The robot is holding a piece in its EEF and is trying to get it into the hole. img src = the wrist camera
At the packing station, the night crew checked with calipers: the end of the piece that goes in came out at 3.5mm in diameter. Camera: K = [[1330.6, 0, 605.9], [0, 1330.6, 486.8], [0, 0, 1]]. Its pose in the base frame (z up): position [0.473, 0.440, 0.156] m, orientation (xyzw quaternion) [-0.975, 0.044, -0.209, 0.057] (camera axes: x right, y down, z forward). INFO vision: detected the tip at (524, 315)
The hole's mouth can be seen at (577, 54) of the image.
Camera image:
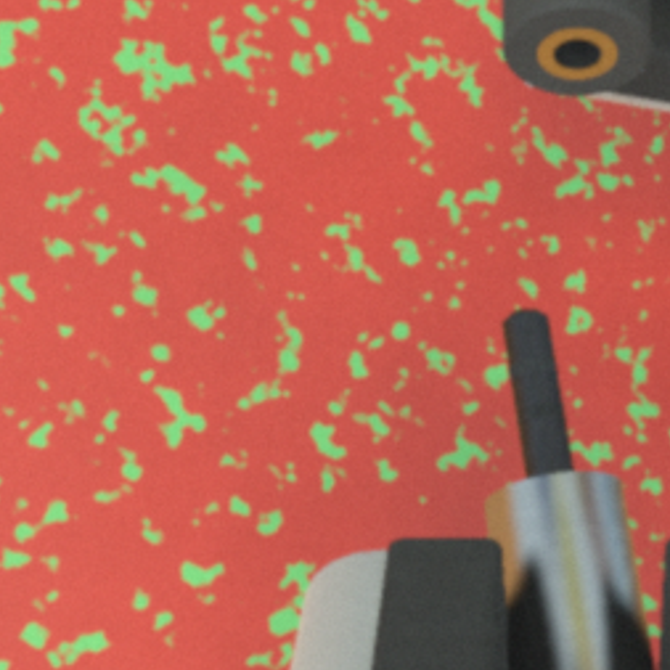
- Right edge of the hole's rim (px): (602, 53)
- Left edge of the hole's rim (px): (552, 54)
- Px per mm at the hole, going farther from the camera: 8.1
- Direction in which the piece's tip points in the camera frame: [-0.17, -0.94, 0.29]
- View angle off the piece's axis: 65°
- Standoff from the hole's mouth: 0.0222 m
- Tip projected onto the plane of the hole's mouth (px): (520, 60)

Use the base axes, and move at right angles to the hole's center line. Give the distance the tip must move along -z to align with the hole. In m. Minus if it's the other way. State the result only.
-0.0023

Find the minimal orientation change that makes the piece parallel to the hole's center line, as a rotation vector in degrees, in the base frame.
[1, -2, -8]

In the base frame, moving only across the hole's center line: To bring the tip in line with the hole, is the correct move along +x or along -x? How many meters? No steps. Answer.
+x, 0.0039 m

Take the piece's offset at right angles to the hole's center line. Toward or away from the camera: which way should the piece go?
Toward the camera

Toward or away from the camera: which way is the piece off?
Away from the camera

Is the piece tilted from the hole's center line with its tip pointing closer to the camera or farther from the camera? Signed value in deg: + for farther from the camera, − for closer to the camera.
-1

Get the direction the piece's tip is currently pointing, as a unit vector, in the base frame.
[0.03, 0.98, -0.21]

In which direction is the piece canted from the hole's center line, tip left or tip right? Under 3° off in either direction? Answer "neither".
Left

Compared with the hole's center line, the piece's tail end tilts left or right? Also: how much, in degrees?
Right, 8°
